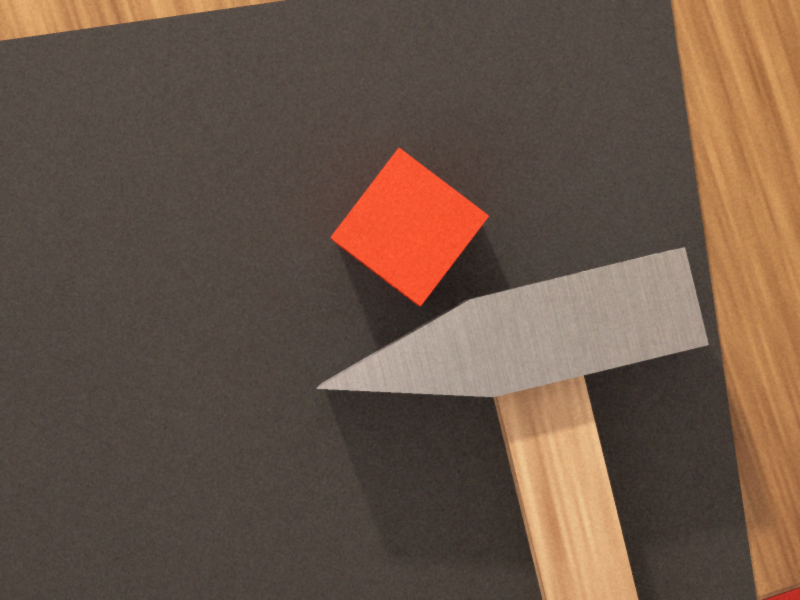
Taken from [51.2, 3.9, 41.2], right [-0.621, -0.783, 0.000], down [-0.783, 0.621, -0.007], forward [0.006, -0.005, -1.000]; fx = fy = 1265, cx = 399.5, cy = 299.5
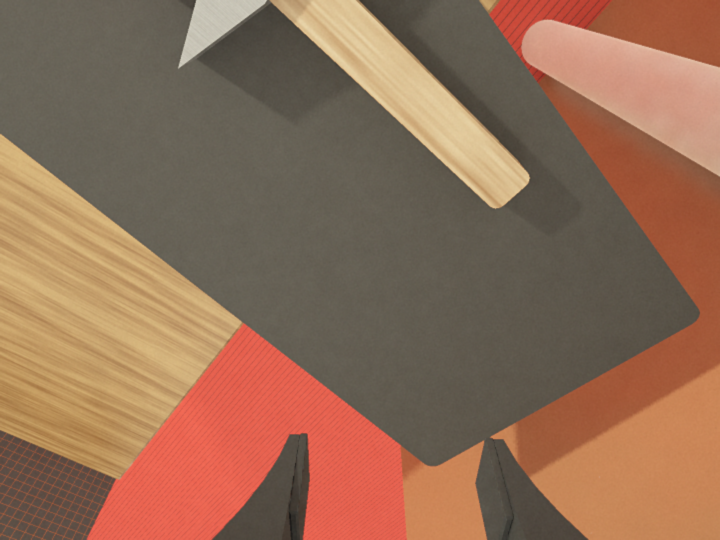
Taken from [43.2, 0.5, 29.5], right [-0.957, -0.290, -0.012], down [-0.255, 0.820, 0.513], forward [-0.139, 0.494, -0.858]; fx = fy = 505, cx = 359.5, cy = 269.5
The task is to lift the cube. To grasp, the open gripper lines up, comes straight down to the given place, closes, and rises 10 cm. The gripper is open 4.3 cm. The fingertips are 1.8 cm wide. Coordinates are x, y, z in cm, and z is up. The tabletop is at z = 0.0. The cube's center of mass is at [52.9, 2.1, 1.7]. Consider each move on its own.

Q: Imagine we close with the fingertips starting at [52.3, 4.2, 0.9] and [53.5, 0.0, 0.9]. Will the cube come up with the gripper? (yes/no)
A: yes

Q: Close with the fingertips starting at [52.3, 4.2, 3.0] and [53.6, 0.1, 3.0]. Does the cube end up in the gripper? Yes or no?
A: Yes

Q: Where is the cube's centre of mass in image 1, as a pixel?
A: [409, 230]

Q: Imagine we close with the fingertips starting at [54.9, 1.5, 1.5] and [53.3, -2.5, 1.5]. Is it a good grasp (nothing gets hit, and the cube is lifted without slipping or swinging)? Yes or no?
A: No

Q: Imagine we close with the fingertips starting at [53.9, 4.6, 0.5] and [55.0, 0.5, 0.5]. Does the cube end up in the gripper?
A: Yes.
